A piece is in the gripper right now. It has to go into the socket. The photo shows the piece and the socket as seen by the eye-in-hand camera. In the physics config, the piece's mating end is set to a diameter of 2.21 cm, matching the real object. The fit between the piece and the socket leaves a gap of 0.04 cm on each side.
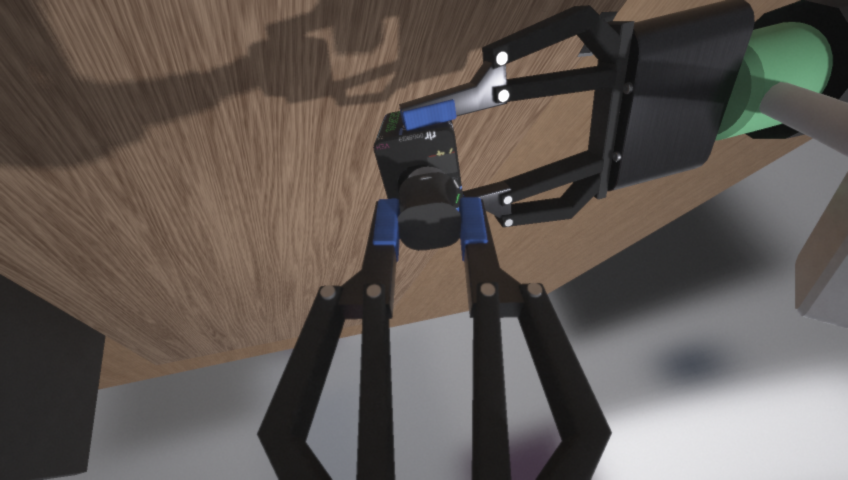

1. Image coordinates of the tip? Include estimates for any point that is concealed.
[427, 186]

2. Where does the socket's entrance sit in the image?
[420, 187]

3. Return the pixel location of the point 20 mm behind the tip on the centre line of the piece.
[428, 208]

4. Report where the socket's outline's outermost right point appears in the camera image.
[443, 187]

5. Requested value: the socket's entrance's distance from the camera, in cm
16.2 cm

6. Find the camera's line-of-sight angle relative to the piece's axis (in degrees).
29°

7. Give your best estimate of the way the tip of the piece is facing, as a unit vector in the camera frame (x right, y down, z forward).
[-0.01, -0.62, 0.78]

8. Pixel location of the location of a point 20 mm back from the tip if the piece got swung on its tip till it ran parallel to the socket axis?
[428, 207]

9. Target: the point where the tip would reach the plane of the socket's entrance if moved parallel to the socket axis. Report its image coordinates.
[427, 185]

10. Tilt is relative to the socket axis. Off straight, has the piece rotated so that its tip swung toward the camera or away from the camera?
Toward the camera

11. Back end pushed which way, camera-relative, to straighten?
Toward the camera.

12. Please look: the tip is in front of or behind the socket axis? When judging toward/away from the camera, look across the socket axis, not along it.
In front

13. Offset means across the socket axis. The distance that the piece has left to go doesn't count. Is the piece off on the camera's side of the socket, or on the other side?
the camera's side
